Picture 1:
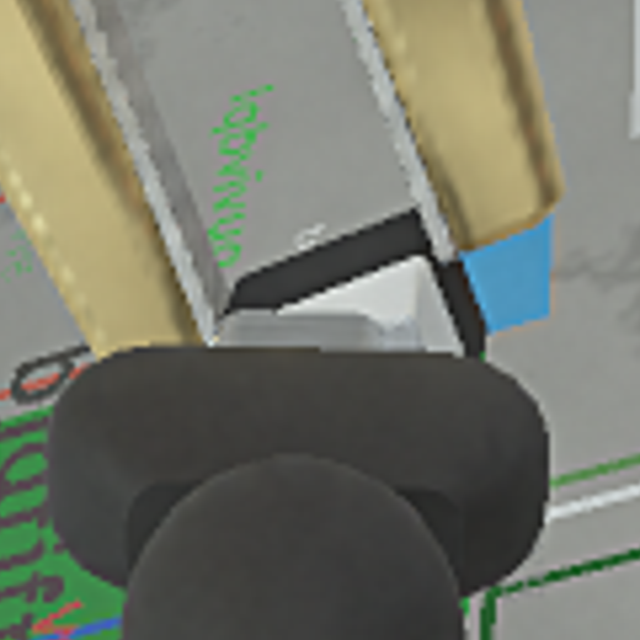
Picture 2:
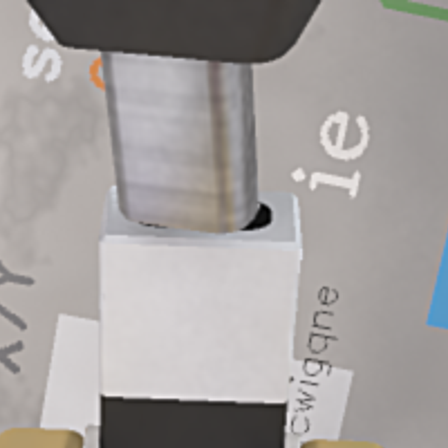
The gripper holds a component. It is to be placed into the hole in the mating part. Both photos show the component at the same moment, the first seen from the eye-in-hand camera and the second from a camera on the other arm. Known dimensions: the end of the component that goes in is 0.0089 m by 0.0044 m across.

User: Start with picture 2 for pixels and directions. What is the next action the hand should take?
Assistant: Tilt the component's back end 6° right, pivoting on its leading end. Twist it 24° counterclockwise, as seen from its back end. Shift the component 0.8 mm right and 5.0 mm away from the camera. Then push it straight in.
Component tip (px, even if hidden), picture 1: (299, 352)
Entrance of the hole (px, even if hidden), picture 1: (326, 431)
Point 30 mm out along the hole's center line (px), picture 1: (268, 632)
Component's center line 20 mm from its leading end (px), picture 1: (297, 444)
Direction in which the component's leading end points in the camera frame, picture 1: [0.01, -0.42, 0.91]
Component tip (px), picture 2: (189, 213)
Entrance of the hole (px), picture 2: (201, 212)
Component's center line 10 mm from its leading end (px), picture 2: (175, 53)
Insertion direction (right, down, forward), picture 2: [-0.03, 0.78, 0.63]
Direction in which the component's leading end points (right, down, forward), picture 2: [0.08, 0.75, 0.65]
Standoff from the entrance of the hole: 2.2 mm
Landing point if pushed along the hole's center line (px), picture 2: (187, 245)
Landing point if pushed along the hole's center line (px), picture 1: (303, 340)
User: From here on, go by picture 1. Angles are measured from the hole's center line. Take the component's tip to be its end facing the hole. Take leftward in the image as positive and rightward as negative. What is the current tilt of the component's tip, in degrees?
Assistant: 4°
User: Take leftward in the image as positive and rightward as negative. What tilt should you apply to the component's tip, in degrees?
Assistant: -4°
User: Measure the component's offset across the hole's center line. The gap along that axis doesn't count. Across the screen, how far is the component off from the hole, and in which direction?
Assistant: 2.6 mm to the left
